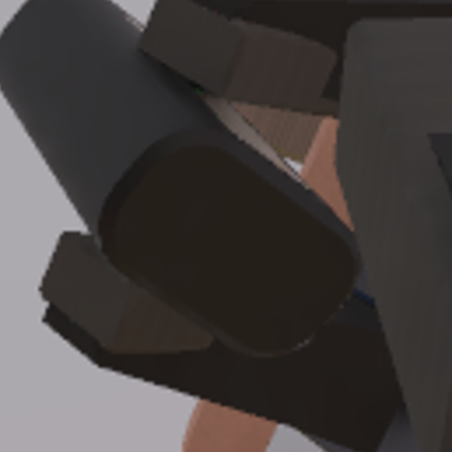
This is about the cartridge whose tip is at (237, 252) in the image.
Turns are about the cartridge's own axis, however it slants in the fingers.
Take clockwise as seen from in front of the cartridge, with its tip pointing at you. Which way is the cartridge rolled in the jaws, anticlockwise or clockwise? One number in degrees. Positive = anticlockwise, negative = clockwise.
-18
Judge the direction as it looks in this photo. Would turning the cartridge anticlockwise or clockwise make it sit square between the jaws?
anticlockwise
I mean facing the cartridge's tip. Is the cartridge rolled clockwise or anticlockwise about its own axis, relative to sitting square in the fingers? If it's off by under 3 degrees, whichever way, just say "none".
clockwise
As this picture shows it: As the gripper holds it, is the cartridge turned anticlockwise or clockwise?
clockwise
